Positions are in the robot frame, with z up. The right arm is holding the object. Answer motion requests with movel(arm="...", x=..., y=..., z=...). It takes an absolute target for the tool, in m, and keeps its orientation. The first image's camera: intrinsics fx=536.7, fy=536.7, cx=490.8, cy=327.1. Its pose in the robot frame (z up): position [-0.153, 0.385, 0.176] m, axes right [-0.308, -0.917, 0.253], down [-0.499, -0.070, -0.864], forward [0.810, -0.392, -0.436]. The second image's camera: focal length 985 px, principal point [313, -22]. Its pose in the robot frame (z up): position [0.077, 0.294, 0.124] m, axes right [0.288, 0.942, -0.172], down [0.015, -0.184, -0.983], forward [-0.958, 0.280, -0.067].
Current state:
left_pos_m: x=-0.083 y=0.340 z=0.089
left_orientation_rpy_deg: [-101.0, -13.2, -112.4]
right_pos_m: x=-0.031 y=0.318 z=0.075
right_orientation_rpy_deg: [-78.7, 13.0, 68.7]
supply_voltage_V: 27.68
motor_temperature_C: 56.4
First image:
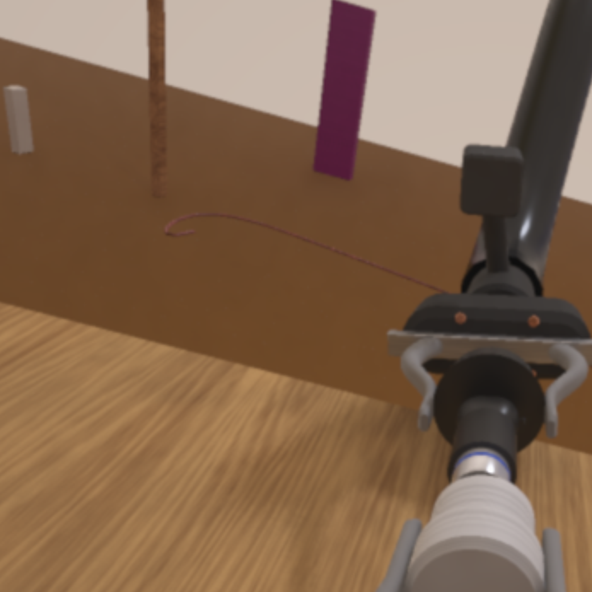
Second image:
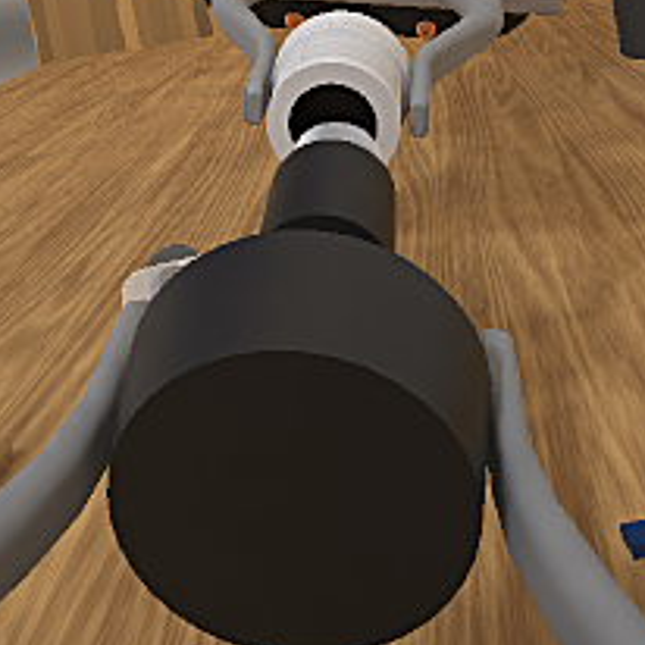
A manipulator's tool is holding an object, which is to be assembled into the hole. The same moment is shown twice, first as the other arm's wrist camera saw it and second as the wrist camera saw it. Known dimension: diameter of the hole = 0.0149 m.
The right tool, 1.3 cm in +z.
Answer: movel(arm="right", x=-0.031, y=0.318, z=0.088)
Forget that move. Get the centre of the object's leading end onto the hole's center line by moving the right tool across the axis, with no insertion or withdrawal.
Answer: movel(arm="right", x=-0.031, y=0.317, z=0.076)
